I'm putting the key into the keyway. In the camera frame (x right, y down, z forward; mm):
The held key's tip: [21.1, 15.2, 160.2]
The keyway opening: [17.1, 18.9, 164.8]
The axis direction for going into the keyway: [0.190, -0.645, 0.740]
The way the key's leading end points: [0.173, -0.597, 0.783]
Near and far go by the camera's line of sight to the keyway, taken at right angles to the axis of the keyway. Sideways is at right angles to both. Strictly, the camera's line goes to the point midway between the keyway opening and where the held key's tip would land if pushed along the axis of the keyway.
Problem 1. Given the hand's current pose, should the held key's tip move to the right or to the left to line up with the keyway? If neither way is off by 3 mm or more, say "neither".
left
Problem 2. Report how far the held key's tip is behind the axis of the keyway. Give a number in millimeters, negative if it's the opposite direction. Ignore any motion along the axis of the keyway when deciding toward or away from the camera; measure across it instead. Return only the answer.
-6
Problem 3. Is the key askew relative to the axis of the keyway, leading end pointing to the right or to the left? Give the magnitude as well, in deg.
left, 0.8°
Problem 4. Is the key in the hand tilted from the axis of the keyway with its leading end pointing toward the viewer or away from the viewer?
away
